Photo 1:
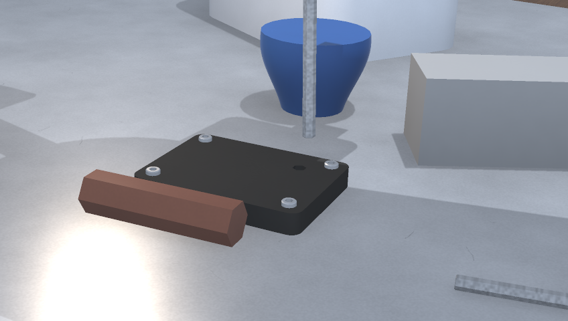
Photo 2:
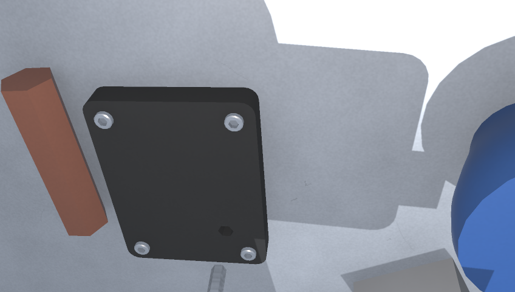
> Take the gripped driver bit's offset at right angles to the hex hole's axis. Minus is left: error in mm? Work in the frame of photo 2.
0.6 mm
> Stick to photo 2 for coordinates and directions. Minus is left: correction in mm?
-0.6 mm
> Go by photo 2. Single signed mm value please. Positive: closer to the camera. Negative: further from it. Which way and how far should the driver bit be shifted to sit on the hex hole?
2.9
